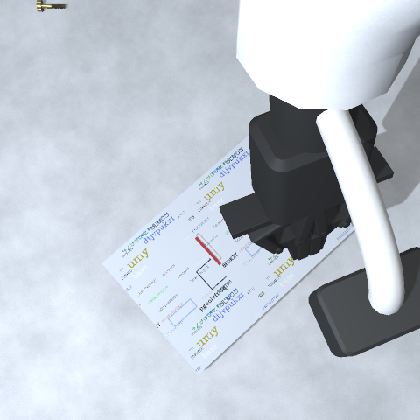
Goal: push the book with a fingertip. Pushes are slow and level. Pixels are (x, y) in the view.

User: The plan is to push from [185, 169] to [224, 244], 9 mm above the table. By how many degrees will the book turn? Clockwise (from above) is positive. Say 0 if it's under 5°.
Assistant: 0
